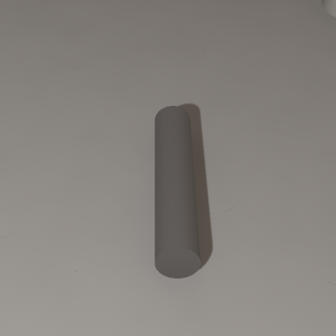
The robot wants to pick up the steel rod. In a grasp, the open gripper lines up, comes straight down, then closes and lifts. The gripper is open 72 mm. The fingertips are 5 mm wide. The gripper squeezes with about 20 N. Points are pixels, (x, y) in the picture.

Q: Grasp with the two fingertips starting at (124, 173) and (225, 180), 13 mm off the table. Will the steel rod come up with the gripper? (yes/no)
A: yes
